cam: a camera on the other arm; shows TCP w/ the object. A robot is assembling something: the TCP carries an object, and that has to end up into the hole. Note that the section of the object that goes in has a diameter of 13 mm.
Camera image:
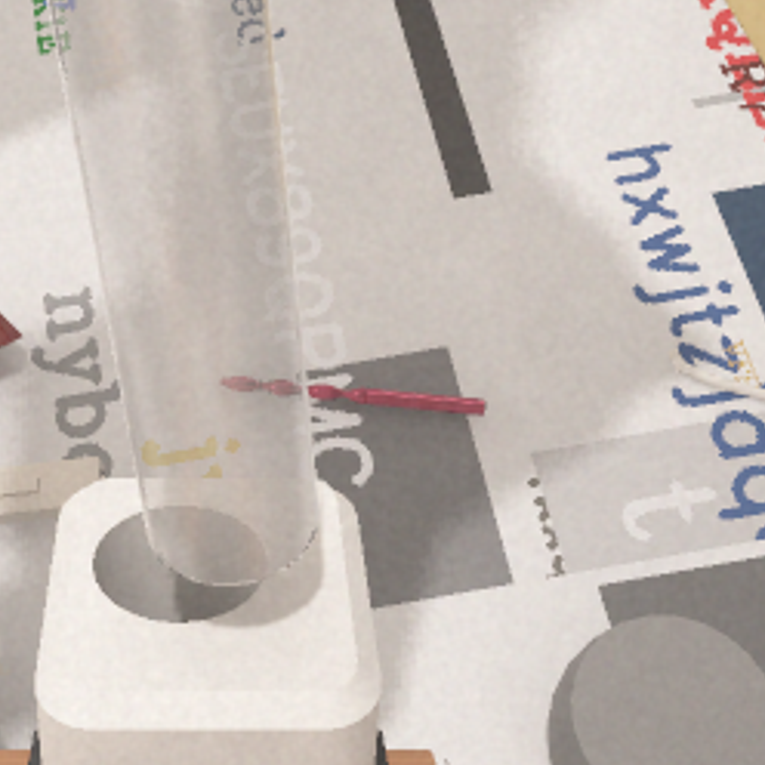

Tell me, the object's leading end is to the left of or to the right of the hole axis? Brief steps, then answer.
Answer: Tip at (234, 528), hole at (179, 560)
Gap along the axis ≈ 6.8 mm
Pushed straight in, it lands at (233, 597)
Its miss has a component of 53.7 px to the right
Scale that way ≈ 12.69 px/mm
Offset = 53.7 / 12.69 = 4.2 mm
Final answer: Right
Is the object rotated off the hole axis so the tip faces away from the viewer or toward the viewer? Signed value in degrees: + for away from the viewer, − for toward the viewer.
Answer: 4
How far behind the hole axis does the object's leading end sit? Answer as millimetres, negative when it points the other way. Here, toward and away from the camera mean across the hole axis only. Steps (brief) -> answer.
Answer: Tip at (234, 528), hole at (179, 560)
Gap along the axis ≈ 6.8 mm
Pushed straight in, it lands at (233, 597)
Its miss has a component of 37.2 px toward the viewer
Scale that way ≈ 8.7 px/mm
Offset = 37.2 / 8.7 = 4.3 mm
Final answer: -4.3
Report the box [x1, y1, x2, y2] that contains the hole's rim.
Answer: [92, 505, 266, 622]
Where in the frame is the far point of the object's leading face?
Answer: (232, 477)
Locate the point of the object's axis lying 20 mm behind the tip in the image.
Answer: (203, 310)
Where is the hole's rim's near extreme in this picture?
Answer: (178, 622)
